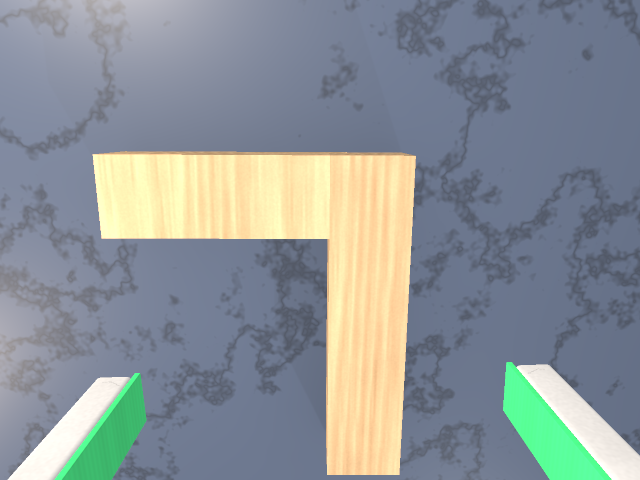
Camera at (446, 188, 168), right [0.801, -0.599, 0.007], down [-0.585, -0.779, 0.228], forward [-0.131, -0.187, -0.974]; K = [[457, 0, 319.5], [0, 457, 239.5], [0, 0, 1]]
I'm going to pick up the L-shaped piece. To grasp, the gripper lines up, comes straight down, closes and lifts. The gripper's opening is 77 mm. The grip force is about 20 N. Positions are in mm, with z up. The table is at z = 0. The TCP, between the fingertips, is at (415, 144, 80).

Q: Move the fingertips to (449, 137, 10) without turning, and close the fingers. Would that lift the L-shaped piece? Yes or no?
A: Yes

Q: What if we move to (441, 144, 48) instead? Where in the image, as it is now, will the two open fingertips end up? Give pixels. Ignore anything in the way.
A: (255, 279) and (535, 271)

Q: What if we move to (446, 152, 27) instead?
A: (260, 229) and (505, 222)

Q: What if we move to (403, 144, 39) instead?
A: (164, 341) and (416, 334)

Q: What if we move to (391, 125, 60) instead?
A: (149, 454) and (433, 446)
